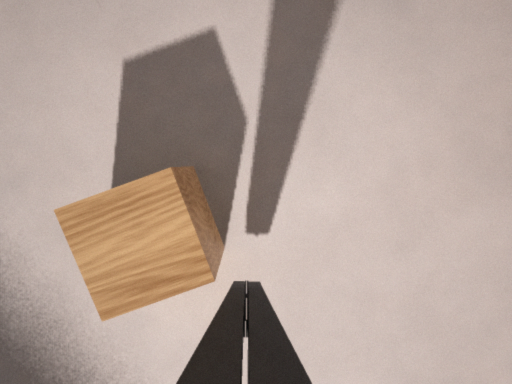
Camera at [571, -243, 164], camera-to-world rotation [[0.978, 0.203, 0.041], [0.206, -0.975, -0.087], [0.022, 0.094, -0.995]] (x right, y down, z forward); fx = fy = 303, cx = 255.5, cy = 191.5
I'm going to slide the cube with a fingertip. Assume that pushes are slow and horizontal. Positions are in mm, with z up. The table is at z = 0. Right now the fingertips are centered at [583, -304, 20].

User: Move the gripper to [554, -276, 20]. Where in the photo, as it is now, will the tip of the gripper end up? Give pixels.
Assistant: [200, 225]

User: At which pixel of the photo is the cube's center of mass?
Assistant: [154, 232]

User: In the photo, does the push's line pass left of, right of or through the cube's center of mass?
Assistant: Right of it

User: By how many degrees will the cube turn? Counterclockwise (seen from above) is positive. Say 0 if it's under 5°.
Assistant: 37

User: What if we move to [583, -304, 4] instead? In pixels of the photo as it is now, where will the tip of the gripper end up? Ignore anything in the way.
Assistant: [246, 278]
